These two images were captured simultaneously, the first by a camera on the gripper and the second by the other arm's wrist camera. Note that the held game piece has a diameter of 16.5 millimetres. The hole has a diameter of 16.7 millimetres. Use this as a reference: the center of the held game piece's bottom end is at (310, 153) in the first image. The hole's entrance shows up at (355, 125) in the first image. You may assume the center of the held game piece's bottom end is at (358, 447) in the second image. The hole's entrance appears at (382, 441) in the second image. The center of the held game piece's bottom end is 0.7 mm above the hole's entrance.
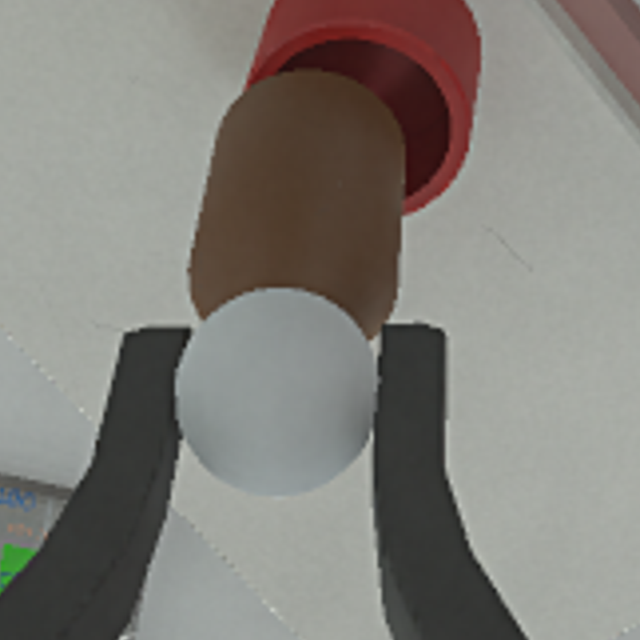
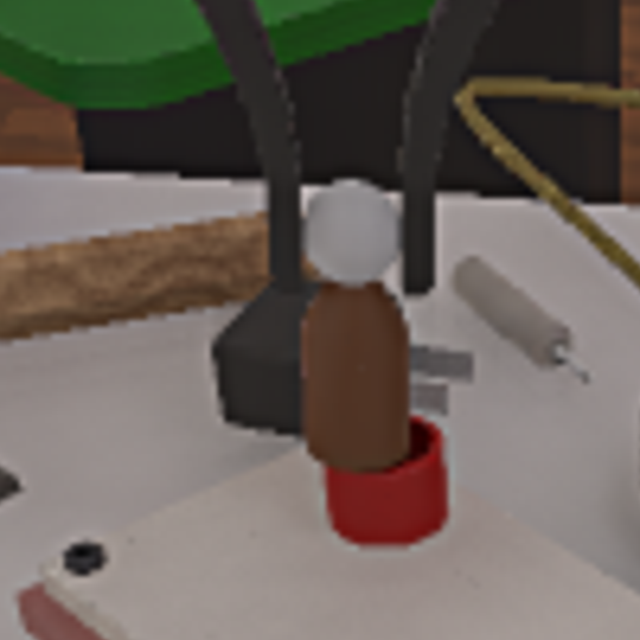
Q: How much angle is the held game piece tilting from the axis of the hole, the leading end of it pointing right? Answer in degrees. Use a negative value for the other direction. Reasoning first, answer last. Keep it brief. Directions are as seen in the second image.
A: Leading end at (358, 447)
30 mm back along its center line: (353, 270)
If it were straight, that would be at (339, 273)
The difference has a component of 14.0 px right
At about 6.75 px/mm, that's 14.0 / 6.75 = 2.1 mm
Its rear end leans asin(2.1 / 30) = 4° that way, so its leading end points left
So: -4
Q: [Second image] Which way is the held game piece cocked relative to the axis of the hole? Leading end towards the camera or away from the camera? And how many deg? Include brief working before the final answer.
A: Leading end at (358, 447)
30 mm back along its center line: (353, 270)
If it were straight, that would be at (339, 273)
The difference has a component of 2.2 px away from the camera
At about 3.03 px/mm, that's 2.2 / 3.03 = 0.7 mm
Its rear end leans asin(0.7 / 30) = 1° that way, so its leading end points towards the camera
So: towards, 1°
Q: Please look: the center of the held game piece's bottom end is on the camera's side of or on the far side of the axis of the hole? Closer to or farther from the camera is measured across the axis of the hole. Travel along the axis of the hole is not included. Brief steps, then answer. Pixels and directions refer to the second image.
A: The second image: leading end at (358, 447), hole at (382, 441)
The first image: leading end at (310, 153), hole at (355, 125)
Let g be the gap along the axis, d the offset away from the second image's camera, and s the offset to the right in the second image
s ≈ -3.9 mm
In the second image it looks -0.6 mm out along the axis: 0.86 g + 0.51 d = -0.6
In the first image it looks 3.2 mm out along the axis: 0.5 g - 0.84 d - 0.22 s = 3.2
Solving: g = 0.7 mm, d = -2.4 mm
So: camera's side
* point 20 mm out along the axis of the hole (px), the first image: (325, 250)
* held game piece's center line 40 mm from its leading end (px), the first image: (273, 424)
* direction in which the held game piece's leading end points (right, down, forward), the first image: [-0.02, -0.43, 0.90]
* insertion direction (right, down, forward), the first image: [0.05, -0.45, 0.89]
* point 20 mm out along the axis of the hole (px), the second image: (371, 329)
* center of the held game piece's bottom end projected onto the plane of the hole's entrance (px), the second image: (358, 451)
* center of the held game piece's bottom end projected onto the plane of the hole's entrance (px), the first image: (311, 149)
